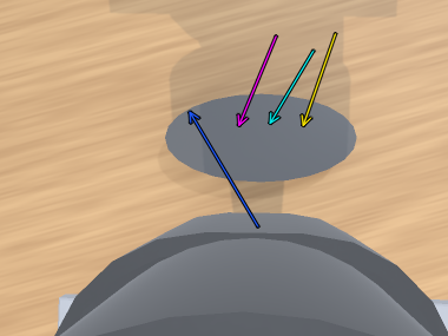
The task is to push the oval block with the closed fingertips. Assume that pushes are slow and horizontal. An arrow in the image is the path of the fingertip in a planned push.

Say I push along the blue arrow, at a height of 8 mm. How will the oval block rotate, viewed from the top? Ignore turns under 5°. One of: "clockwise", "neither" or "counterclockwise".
clockwise
